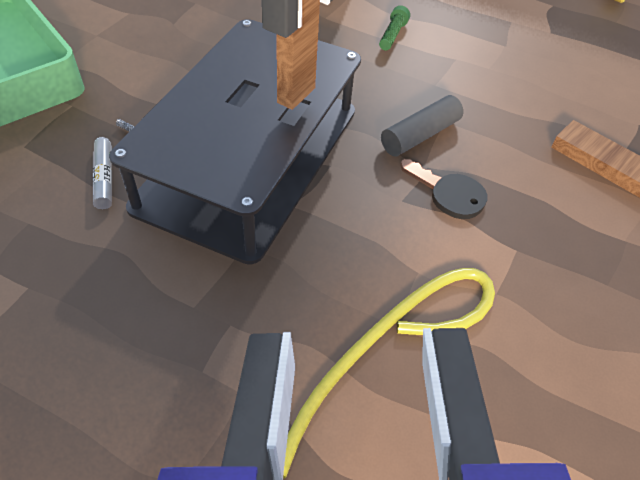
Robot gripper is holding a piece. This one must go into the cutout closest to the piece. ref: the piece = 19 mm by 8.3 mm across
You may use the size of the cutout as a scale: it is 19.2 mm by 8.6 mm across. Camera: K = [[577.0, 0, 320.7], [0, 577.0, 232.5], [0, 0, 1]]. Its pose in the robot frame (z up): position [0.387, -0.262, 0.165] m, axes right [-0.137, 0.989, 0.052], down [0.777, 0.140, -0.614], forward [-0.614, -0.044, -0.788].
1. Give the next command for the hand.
Twist the piece 8 degrees anticlockwise, as seen from its back end. Move the piece 1 mm to the left and 1 mm nearer to the camera. Then slide it straight in.
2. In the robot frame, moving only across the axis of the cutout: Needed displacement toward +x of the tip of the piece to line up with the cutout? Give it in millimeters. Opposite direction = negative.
1
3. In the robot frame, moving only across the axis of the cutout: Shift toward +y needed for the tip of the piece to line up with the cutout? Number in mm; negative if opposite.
0
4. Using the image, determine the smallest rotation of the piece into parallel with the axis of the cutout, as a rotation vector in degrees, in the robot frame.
[0, 0, 0]
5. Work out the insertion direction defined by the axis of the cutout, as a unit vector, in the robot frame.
[0.00, 0.00, -1.00]
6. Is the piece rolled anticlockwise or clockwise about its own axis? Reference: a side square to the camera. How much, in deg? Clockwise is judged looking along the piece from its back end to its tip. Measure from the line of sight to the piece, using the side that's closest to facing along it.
33 degrees clockwise
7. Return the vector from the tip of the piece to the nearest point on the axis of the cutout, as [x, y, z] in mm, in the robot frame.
[1.4, -0.4, 0.0]
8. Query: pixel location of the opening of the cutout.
(294, 110)
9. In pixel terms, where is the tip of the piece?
(296, 95)
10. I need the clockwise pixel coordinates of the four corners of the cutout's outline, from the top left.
(295, 96), (311, 101), (294, 126), (277, 120)
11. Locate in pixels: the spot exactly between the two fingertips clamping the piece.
(302, 11)
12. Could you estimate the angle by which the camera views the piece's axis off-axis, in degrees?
51
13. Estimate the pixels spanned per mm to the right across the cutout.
2.1
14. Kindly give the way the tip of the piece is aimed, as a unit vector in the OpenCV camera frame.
[-0.05, 0.61, 0.79]
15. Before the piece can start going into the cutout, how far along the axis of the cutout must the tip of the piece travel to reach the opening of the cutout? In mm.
8 mm
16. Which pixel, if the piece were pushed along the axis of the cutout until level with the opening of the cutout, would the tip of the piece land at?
(296, 109)
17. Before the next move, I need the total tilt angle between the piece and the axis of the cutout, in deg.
0
